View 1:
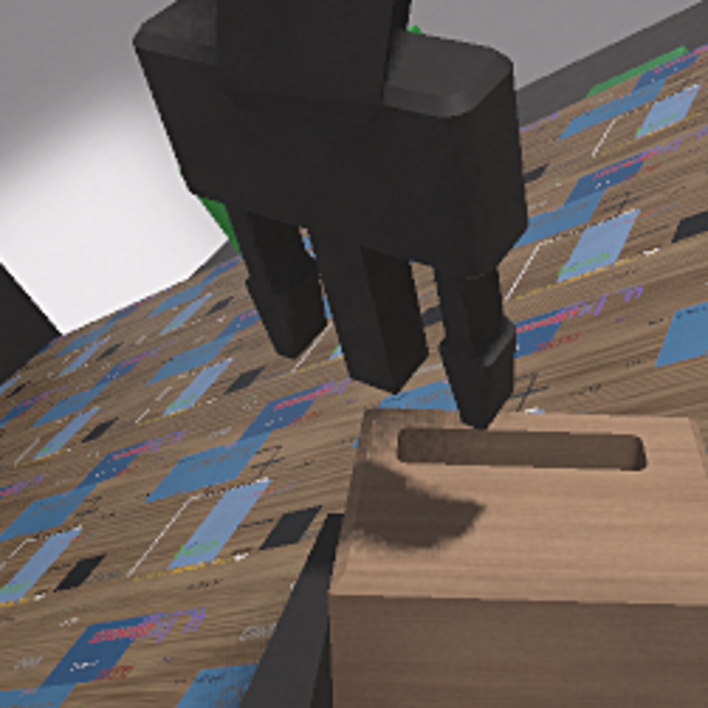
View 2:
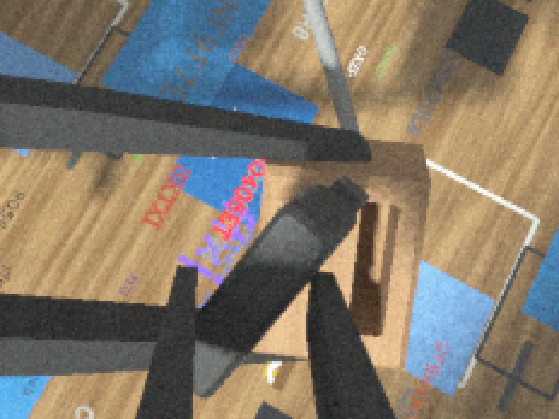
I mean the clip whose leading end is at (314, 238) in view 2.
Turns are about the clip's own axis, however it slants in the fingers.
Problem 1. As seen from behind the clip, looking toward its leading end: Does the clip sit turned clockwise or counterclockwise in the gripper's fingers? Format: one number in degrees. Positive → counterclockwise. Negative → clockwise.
-33
